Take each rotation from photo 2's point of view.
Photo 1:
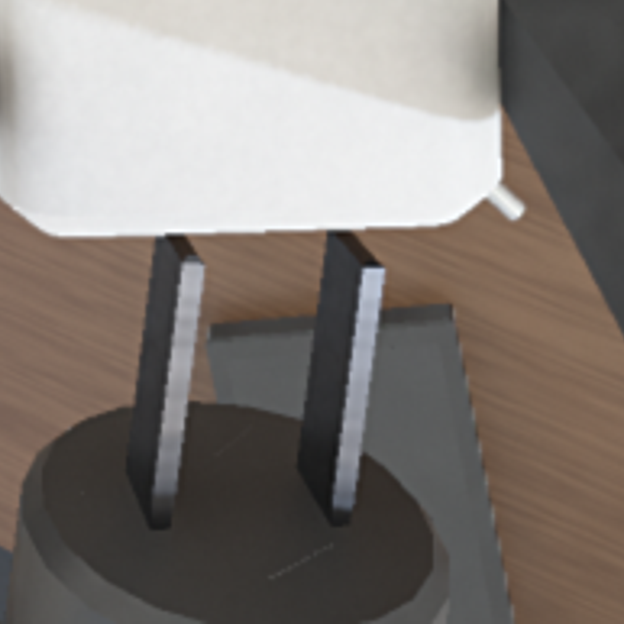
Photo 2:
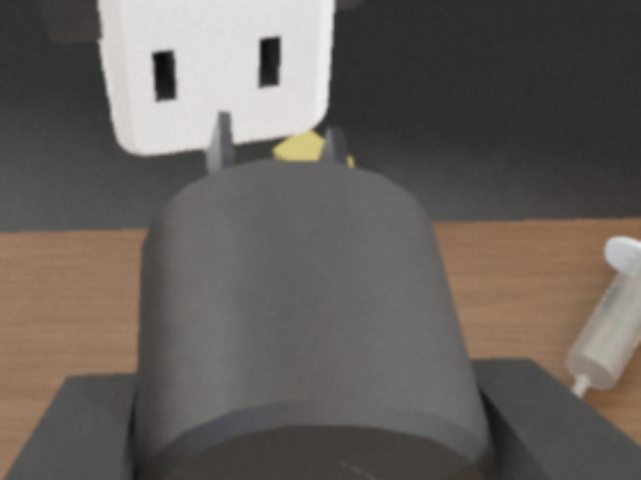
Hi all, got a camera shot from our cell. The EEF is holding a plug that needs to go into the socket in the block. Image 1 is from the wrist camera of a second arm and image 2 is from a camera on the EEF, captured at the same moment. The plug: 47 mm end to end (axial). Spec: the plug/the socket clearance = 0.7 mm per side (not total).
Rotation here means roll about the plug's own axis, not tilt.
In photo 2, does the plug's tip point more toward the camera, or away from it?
Away
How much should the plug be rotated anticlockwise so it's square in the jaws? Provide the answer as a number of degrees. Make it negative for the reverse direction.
13
